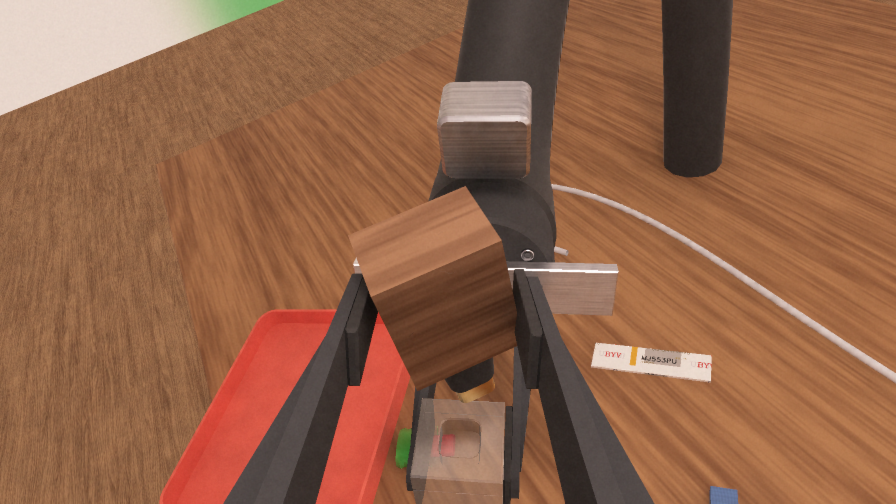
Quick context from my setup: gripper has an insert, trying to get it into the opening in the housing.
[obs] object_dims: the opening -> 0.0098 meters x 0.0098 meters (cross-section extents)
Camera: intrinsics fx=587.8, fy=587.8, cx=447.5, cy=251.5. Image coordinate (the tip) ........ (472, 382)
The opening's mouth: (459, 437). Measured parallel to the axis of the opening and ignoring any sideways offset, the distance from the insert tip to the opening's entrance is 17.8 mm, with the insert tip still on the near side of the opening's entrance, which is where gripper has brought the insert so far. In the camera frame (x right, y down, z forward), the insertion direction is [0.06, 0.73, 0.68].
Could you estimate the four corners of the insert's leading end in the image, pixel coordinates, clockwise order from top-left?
(449, 376), (482, 361), (496, 389), (462, 405)

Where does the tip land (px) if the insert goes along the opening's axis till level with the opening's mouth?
(474, 425)

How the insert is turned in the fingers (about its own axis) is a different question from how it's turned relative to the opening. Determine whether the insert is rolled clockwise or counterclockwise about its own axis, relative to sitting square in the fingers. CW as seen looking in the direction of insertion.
counterclockwise

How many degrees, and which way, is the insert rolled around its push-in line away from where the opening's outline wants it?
26° counterclockwise.

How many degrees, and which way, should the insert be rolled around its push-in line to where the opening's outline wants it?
26° clockwise.

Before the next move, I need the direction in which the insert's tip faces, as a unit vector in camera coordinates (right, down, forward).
[0.21, 0.67, 0.71]

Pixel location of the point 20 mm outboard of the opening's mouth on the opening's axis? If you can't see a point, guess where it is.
(455, 390)

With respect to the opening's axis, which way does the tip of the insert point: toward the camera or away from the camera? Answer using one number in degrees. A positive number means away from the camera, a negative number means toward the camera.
3

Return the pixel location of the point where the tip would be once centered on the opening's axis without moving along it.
(456, 395)

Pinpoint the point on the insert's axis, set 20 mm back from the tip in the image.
(454, 331)

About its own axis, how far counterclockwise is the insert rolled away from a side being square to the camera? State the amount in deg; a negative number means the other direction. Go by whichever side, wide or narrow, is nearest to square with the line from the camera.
5

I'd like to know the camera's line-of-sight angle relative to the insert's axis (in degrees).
32°

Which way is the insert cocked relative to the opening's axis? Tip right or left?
right

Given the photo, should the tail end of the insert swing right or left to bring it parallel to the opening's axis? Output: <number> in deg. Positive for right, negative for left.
9

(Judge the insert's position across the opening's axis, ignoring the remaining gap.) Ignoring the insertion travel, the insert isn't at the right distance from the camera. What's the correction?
Bring it closer to the camera.

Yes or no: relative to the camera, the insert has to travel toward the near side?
Yes
